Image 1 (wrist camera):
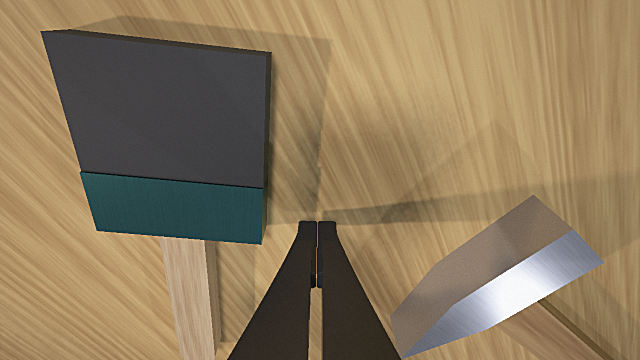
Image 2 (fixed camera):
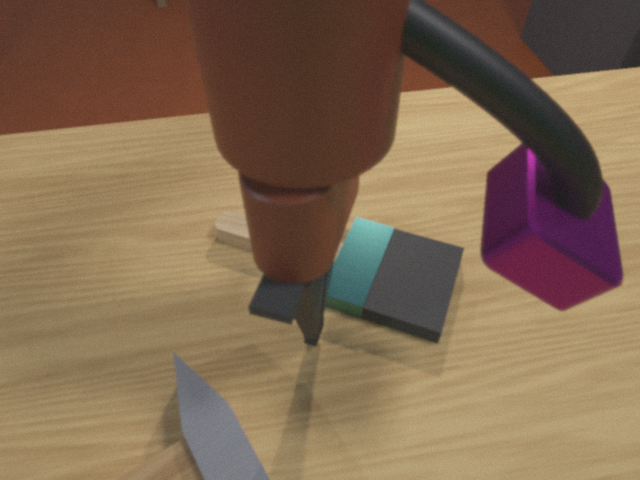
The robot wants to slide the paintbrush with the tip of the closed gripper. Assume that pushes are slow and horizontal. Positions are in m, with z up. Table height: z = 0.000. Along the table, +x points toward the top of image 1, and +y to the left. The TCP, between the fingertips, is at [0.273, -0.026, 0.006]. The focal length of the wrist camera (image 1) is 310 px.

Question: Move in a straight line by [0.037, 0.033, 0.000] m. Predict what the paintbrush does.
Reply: It slides, and turns counterclockwise by about 15° (seen from above).

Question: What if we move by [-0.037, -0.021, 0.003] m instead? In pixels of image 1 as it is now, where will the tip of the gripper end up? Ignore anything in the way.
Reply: [361, 295]
